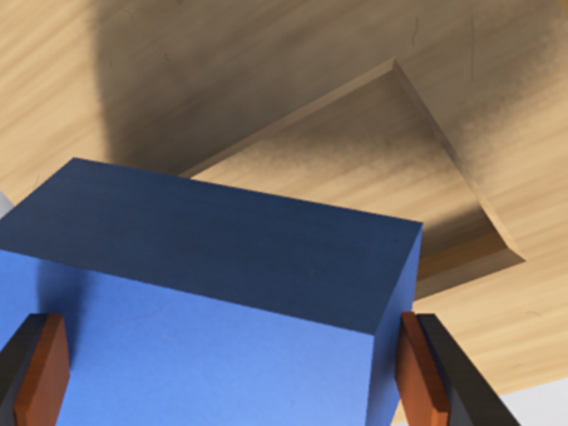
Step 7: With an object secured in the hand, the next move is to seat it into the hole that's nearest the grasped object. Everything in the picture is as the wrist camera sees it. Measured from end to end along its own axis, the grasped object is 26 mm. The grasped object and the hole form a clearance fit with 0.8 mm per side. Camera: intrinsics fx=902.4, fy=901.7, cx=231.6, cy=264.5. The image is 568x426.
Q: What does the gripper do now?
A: Swing the object's tail end 5° right and 3° to the far side, pivoting on its leading end. Twist it 36° counterclockwise, as seen from its tail end. Shift the object 5.6 mm right and 3.2 mm to the near side. Then guide it straight in.

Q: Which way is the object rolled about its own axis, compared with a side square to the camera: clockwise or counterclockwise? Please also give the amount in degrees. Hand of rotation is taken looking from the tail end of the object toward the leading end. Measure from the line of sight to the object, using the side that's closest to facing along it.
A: counterclockwise, 28°
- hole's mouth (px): (297, 238)
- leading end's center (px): (237, 277)
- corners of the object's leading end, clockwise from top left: (73, 156), (423, 222), (400, 397), (93, 320)
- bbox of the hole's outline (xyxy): [114, 76, 507, 358]
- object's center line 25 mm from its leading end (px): (166, 380)
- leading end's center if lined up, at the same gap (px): (278, 279)
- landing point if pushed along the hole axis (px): (258, 236)
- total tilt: 6°
